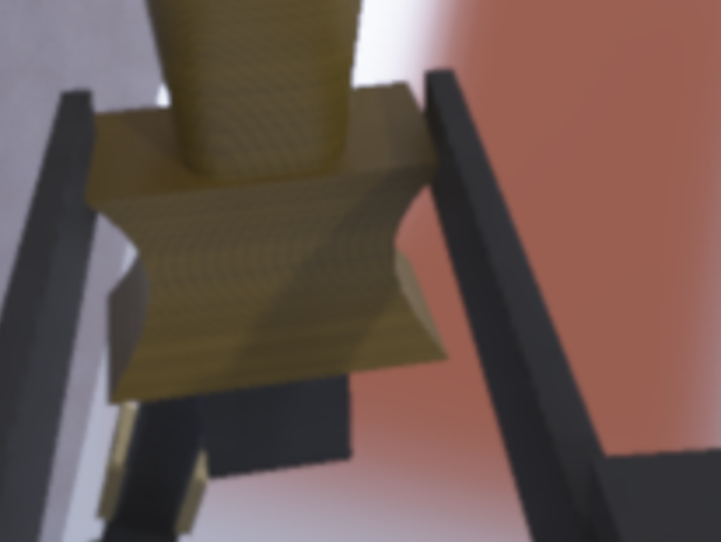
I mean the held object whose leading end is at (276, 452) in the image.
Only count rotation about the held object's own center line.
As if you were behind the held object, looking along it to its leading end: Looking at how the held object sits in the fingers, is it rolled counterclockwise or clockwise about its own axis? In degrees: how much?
6° counterclockwise
